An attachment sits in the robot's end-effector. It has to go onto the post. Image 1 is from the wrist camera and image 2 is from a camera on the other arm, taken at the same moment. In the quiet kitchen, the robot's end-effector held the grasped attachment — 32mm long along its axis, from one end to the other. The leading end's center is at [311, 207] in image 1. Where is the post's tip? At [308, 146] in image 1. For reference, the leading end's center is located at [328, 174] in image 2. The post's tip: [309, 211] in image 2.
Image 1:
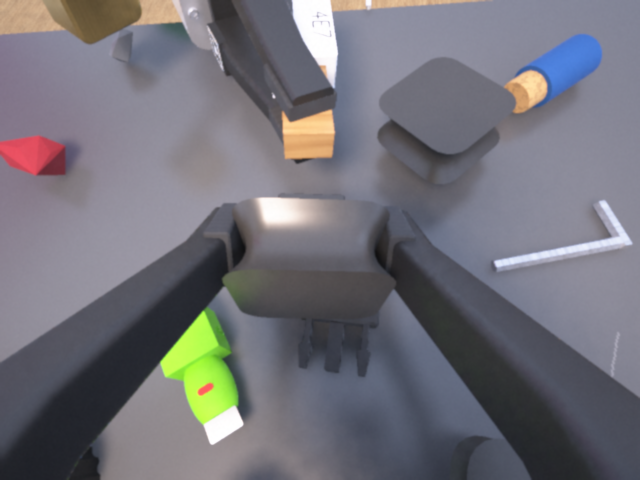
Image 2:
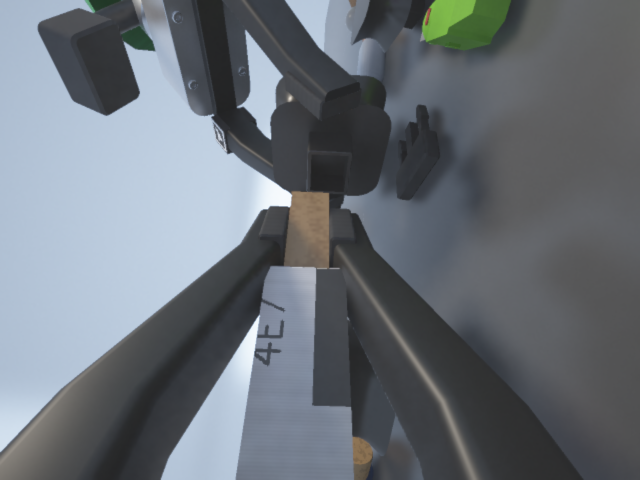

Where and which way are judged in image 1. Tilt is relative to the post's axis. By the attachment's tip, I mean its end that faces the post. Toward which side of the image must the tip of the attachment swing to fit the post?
Left

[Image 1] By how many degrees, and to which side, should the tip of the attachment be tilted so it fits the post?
5° to the left

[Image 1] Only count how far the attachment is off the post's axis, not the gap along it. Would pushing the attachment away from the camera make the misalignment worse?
Yes

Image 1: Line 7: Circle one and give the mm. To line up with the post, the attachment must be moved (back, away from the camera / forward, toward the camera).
Forward, toward the camera, 6.3 mm
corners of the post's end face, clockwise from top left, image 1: [283, 134], [334, 133], [331, 157], [285, 158]
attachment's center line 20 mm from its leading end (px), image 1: [310, 262]
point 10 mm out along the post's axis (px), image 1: [310, 170]
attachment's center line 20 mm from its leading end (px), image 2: [328, 141]
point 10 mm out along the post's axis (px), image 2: [310, 192]
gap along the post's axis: 20.5 mm
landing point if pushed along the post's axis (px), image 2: [328, 211]
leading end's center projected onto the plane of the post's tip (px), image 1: [307, 158]

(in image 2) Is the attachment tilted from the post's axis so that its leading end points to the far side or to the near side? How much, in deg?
5 degrees to the far side

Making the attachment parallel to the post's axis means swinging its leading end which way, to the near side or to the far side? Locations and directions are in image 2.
near side
